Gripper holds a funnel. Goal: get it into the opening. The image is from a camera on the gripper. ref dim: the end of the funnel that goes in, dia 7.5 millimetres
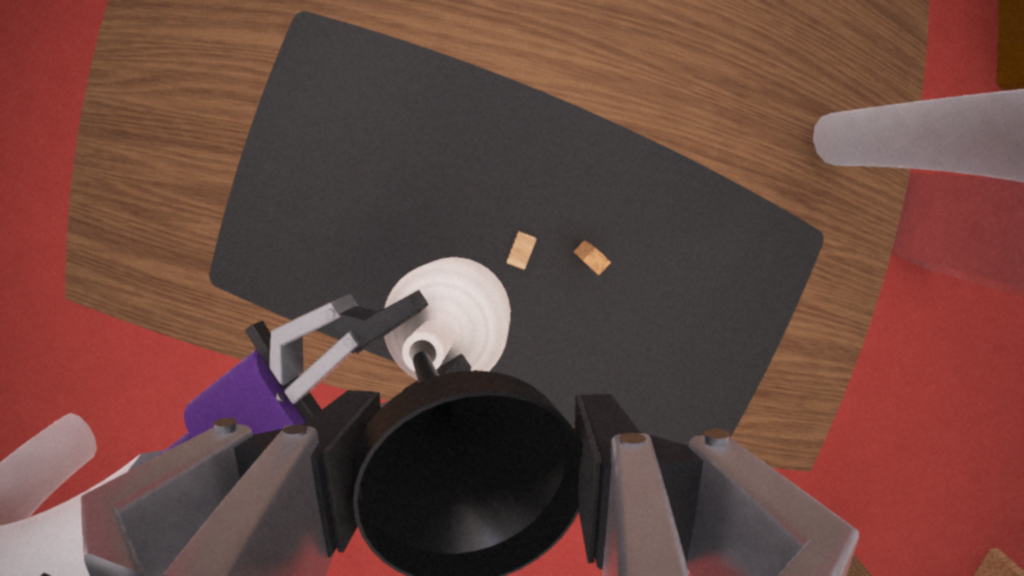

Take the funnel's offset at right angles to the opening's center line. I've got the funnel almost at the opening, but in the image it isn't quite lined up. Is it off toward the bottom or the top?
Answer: top
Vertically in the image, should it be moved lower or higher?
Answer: Lower
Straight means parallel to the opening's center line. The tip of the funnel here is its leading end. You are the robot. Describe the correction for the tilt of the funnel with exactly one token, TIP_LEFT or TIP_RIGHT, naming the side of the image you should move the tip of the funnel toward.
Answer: TIP_RIGHT
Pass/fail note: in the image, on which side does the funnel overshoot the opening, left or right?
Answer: Right
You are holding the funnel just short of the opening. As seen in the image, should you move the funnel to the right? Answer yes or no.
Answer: No
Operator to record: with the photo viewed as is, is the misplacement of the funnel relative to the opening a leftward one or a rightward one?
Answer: Rightward
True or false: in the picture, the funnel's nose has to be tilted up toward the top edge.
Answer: False
